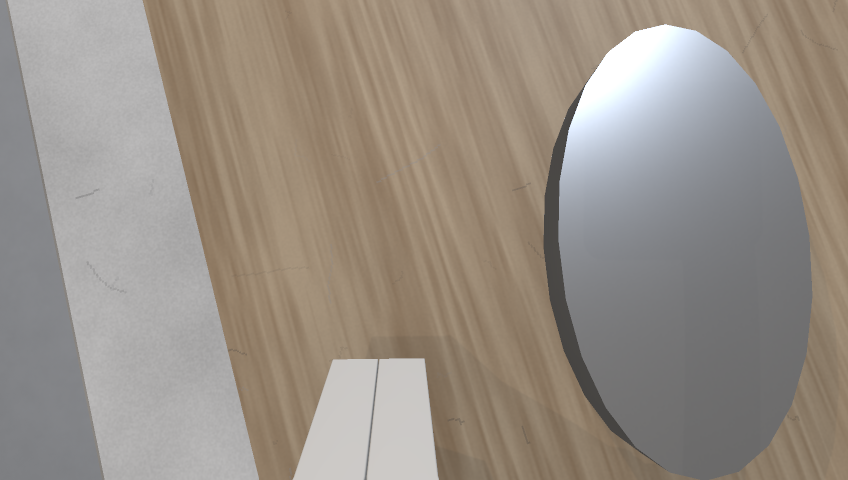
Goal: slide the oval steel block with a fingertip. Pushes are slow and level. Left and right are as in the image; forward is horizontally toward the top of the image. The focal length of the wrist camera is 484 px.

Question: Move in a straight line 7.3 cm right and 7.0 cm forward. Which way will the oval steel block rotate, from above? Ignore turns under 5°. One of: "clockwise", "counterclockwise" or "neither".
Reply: clockwise

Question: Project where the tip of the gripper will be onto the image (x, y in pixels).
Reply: (677, 109)

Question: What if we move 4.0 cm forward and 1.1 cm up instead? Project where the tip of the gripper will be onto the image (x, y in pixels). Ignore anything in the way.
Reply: (379, 216)
